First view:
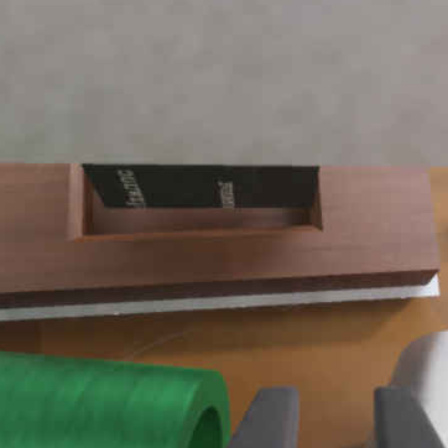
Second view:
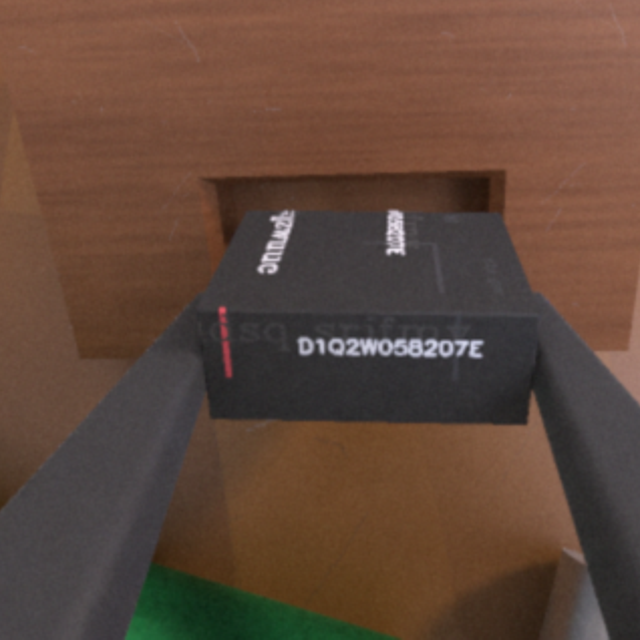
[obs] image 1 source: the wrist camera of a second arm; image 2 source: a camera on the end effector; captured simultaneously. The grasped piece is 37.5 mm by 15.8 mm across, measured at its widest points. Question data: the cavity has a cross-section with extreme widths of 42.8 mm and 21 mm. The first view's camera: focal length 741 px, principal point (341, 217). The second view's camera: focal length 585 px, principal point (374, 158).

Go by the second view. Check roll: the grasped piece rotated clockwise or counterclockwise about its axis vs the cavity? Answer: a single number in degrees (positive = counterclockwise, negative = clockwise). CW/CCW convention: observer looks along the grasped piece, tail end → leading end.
-2
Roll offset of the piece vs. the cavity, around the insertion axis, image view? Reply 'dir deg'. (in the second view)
cw 2
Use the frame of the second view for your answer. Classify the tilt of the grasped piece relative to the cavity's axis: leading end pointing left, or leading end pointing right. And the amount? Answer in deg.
0 deg
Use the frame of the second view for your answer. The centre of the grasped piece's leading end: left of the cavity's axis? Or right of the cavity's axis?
right
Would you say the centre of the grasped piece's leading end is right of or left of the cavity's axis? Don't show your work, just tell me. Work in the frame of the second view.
right
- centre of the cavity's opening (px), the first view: (196, 175)
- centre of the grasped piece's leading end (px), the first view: (211, 169)
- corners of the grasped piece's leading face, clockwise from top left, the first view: (111, 131), (310, 132), (312, 208), (106, 209)
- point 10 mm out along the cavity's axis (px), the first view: (191, 153)
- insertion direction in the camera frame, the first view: [-0.10, 0.34, 0.94]
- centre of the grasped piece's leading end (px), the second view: (373, 257)
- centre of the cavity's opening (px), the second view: (354, 246)
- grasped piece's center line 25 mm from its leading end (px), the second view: (367, 368)
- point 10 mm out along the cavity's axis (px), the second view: (350, 281)
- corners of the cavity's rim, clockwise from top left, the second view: (211, 189), (492, 182), (488, 300), (229, 305)
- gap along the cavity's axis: 3 mm
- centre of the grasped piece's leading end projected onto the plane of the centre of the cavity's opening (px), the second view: (373, 247)
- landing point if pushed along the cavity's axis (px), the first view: (212, 175)
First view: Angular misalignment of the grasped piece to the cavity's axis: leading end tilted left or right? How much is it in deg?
0 deg
